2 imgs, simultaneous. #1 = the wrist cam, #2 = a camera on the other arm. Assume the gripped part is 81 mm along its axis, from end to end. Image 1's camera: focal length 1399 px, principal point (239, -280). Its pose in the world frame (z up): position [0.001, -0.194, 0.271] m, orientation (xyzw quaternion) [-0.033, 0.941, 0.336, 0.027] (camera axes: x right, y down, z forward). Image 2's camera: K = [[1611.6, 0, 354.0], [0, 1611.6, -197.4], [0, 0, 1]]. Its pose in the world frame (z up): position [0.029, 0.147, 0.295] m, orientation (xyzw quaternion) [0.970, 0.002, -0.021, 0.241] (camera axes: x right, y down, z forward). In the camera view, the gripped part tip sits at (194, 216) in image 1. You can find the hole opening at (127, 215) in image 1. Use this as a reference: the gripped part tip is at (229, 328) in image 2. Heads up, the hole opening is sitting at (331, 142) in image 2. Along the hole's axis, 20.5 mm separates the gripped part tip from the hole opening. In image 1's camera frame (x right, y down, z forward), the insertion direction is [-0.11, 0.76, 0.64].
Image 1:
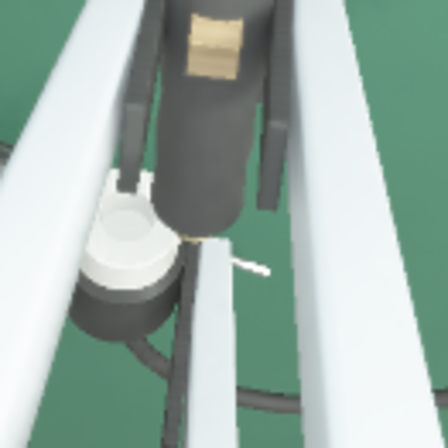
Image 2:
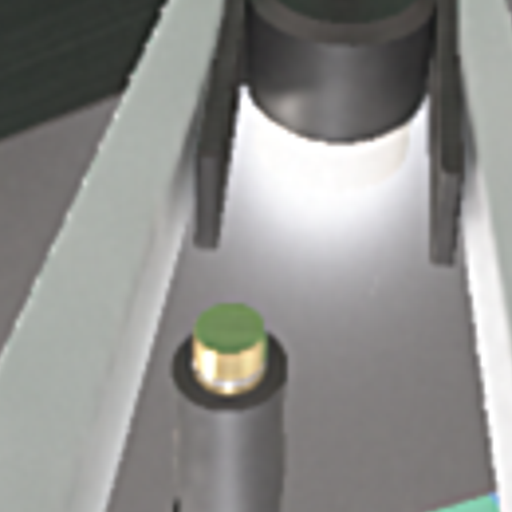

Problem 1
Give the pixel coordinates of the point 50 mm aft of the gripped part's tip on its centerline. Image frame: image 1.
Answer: (219, 6)
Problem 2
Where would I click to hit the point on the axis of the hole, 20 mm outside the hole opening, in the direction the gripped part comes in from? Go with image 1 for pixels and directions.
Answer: (135, 147)
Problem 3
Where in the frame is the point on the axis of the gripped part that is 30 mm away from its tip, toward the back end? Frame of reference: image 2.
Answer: (230, 497)
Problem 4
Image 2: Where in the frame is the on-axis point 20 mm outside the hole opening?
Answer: (323, 266)
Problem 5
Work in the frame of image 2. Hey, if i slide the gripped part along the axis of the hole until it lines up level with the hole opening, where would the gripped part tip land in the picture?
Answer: (234, 197)
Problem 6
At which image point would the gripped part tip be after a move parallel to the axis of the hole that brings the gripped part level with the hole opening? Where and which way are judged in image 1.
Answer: (183, 285)
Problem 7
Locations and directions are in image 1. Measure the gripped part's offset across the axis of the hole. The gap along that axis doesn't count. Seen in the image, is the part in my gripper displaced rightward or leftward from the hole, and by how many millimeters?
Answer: Rightward, 10.7 mm
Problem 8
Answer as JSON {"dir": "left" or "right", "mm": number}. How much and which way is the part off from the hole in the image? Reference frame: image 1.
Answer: {"dir": "right", "mm": 10.7}
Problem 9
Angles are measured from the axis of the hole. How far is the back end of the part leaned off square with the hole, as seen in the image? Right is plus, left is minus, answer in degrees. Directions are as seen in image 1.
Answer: -2°
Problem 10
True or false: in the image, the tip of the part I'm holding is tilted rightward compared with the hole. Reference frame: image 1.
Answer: True
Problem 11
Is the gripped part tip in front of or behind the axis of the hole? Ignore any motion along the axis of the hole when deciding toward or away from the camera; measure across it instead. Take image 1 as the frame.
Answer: in front
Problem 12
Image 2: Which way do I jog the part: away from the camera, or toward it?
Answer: away
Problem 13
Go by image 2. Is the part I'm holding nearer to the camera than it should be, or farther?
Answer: It's nearer than it should be.
